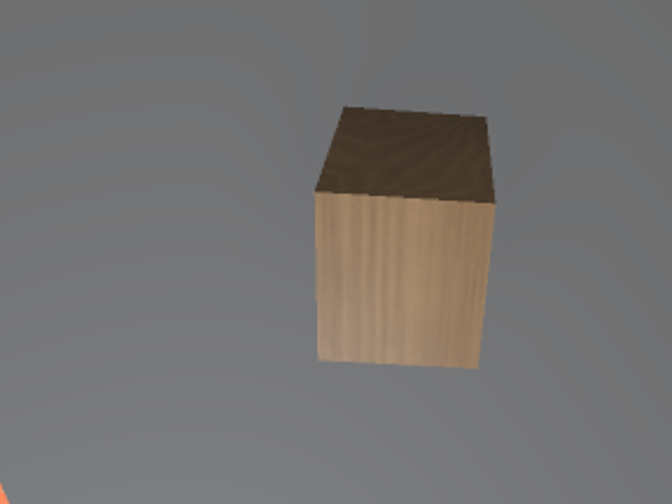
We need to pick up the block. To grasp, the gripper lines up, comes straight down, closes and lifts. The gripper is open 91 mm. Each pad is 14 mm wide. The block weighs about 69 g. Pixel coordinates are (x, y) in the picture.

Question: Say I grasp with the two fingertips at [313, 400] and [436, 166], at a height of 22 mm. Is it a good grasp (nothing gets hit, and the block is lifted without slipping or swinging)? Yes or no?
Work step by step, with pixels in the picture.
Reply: Way in: a finger hits the block at [459, 200].
Answer: No
